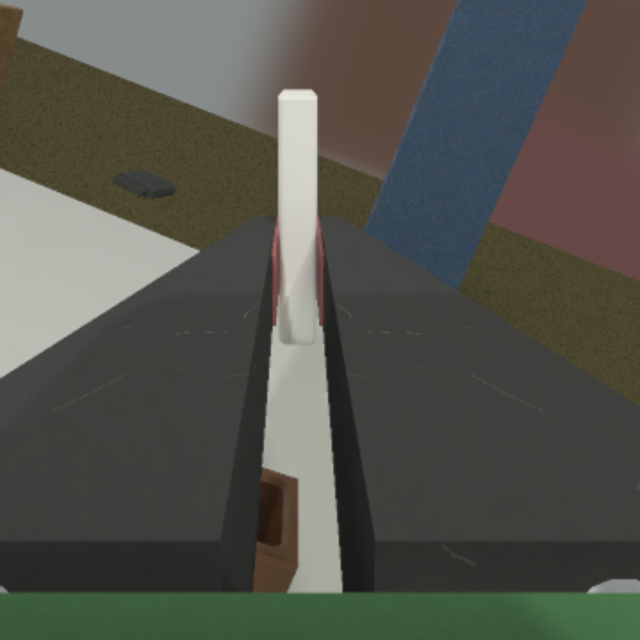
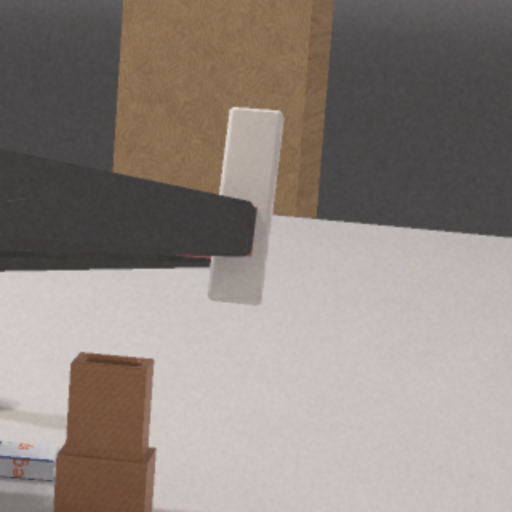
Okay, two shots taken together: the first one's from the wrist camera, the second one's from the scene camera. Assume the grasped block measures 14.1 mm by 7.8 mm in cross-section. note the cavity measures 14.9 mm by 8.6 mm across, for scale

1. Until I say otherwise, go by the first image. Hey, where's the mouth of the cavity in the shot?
[261, 505]

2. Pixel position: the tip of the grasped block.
[297, 331]

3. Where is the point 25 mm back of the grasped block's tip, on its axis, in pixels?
[297, 220]

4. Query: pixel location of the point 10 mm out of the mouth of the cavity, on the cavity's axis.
[280, 458]

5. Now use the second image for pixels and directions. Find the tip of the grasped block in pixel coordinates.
[233, 301]

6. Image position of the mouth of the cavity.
[112, 360]

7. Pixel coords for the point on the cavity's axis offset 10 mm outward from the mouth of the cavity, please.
[115, 324]

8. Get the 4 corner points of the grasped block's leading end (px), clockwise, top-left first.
[209, 296], [257, 301], [258, 305], [211, 300]

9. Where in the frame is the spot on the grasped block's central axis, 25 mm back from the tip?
[245, 209]

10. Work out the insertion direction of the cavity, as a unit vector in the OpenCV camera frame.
[-0.03, 0.98, 0.20]

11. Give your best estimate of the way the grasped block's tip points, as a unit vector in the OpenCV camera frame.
[-0.15, 0.98, -0.13]

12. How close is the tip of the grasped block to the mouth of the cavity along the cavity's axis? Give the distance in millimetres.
19.0 mm

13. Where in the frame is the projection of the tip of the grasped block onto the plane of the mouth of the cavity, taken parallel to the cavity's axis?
[228, 370]

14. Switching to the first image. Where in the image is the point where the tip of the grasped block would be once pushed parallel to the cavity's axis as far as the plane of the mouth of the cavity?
[268, 404]

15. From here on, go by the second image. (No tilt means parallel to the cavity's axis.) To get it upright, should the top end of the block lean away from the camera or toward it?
toward

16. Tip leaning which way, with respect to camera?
Toward the camera.

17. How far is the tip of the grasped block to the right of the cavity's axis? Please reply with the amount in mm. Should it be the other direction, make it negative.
31.0

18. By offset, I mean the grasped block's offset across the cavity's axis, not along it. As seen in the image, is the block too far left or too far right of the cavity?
Too far right

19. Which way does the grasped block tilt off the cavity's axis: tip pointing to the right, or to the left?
left

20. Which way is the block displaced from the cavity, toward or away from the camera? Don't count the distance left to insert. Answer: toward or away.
toward
